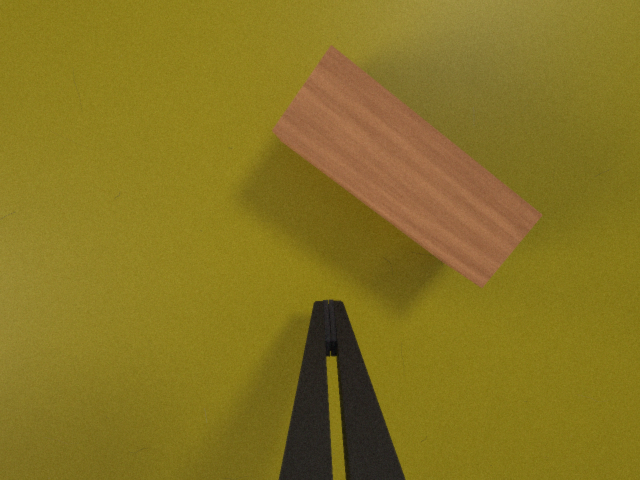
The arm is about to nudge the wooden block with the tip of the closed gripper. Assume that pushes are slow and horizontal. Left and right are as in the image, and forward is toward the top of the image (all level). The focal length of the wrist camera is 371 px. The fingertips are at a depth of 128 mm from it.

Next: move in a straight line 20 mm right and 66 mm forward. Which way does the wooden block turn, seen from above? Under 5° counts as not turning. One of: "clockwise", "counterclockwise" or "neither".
clockwise

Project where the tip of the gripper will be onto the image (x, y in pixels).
[390, 108]

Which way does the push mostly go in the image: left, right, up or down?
up

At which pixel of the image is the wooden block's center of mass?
[397, 174]

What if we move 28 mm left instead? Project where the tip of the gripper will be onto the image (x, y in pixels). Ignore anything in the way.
[247, 308]

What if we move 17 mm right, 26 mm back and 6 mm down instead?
[373, 366]
